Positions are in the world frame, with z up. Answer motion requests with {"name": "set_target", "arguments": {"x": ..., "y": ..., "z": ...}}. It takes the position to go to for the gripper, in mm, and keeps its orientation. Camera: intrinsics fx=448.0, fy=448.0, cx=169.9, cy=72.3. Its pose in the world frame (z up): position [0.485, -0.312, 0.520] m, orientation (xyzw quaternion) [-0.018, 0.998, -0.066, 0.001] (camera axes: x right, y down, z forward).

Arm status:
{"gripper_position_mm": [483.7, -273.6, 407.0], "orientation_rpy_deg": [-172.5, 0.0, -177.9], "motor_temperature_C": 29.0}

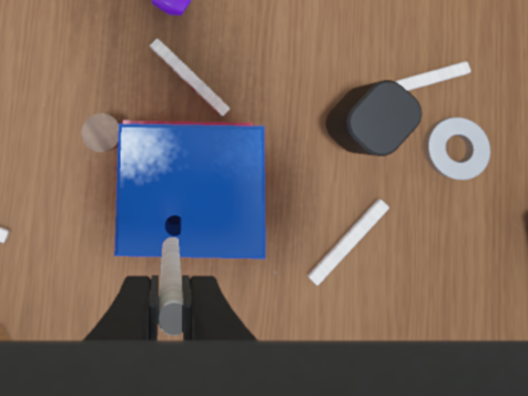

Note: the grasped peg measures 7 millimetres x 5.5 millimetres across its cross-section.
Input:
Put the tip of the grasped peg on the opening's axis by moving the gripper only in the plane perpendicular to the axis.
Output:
{"name": "set_target", "arguments": {"x": 482.8, "y": -276.6, "z": 407.0}}

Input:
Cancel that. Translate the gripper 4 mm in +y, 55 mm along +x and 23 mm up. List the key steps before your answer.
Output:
Now at [483.7, -273.6, 407.0]
Move by [55.0, 4.0, 23.0]
x: 483.7 + 55.0 = 538.7
y: -273.6 + 4.0 = -269.6
z: 407.0 + 23.0 = 430.0
=> {"name": "set_target", "arguments": {"x": 538.7, "y": -269.6, "z": 430.0}}
